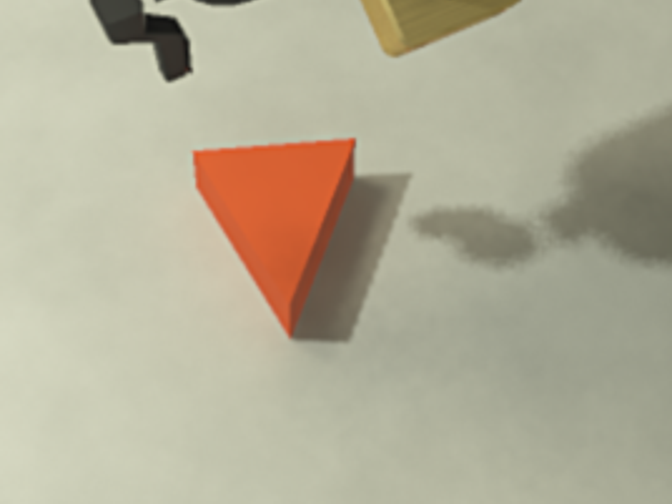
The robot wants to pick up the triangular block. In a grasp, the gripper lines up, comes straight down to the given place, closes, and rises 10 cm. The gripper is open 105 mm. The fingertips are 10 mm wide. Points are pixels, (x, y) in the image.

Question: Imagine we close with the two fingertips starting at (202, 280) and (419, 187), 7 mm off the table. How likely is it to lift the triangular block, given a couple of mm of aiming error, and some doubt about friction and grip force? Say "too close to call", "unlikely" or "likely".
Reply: too close to call
